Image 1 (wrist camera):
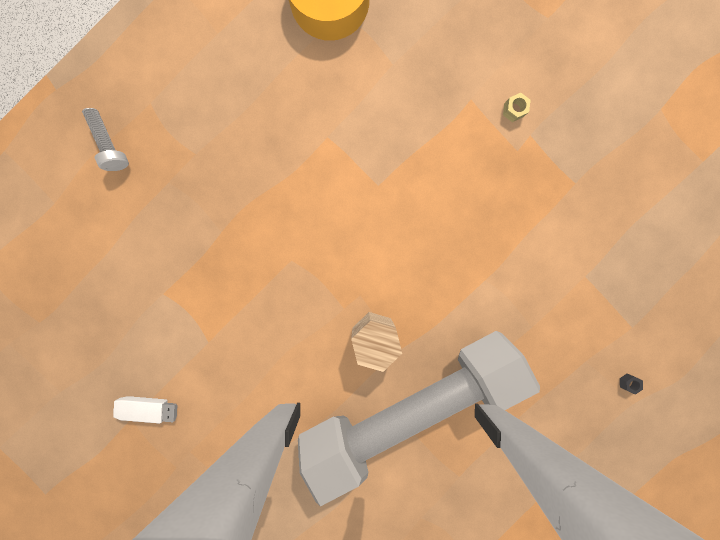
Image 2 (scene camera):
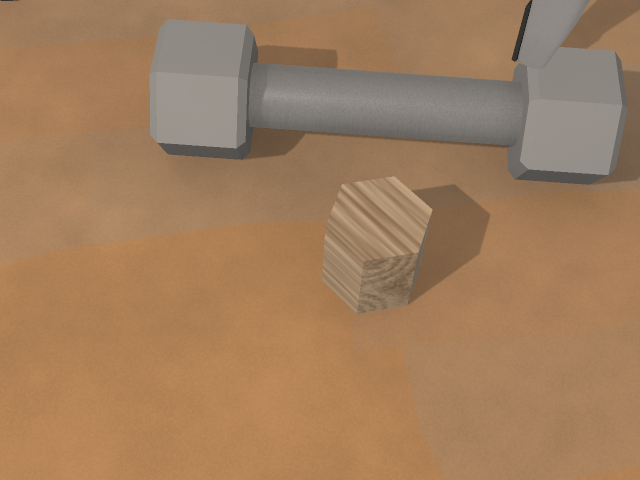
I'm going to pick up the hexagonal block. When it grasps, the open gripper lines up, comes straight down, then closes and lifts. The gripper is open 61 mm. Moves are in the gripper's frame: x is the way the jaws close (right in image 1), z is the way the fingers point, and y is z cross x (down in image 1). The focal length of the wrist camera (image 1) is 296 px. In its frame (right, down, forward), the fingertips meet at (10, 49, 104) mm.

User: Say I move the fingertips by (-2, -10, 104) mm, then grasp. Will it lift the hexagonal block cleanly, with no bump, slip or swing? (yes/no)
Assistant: no

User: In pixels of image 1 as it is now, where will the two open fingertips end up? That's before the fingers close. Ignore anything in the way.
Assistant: (327, 319) and (415, 319)

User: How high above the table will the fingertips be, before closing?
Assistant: 31 mm
